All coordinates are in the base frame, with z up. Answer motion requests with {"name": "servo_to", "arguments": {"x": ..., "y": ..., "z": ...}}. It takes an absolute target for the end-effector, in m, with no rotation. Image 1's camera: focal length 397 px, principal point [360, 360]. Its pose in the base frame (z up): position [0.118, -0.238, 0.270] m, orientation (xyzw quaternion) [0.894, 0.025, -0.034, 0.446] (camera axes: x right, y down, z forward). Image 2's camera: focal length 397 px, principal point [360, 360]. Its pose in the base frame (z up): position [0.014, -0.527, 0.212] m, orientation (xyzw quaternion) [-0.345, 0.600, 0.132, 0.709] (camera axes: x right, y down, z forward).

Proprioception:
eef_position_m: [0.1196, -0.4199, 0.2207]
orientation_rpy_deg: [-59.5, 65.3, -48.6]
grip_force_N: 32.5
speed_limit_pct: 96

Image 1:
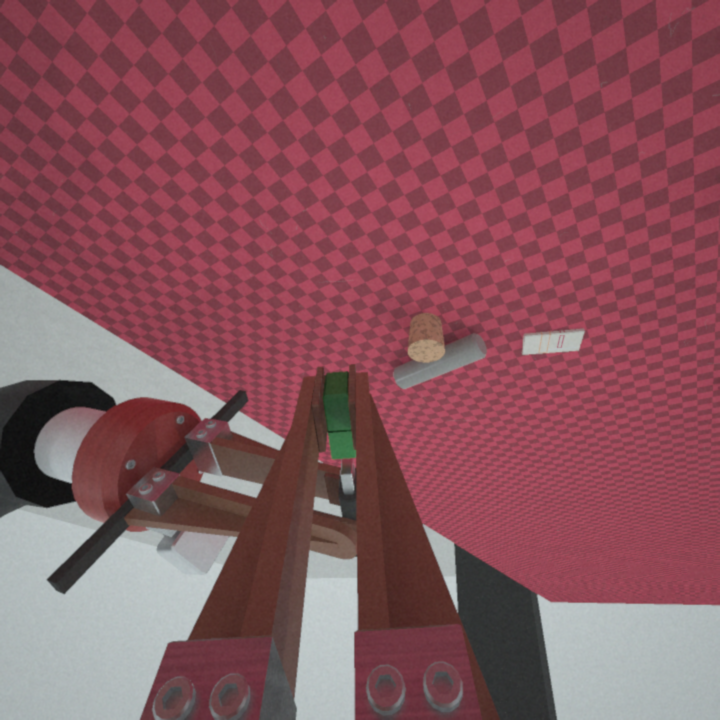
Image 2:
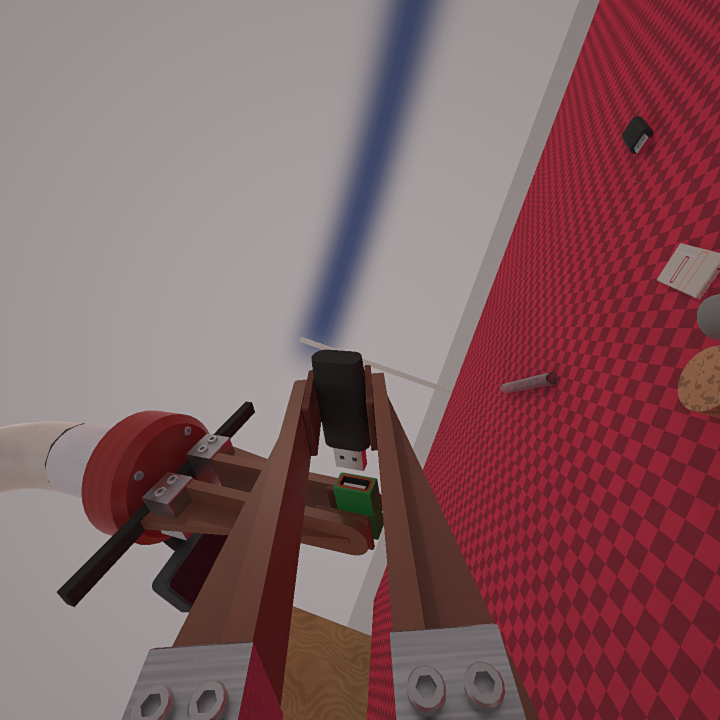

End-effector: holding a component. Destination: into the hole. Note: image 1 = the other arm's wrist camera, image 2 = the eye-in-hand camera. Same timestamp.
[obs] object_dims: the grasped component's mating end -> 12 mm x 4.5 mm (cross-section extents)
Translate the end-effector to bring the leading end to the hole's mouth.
{"name": "servo_to", "arguments": {"x": 0.1184, "y": -0.4110, "z": 0.2169}}
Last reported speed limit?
96%
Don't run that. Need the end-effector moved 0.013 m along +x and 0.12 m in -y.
{"name": "servo_to", "arguments": {"x": 0.1326, "y": -0.5399, "z": 0.2207}}
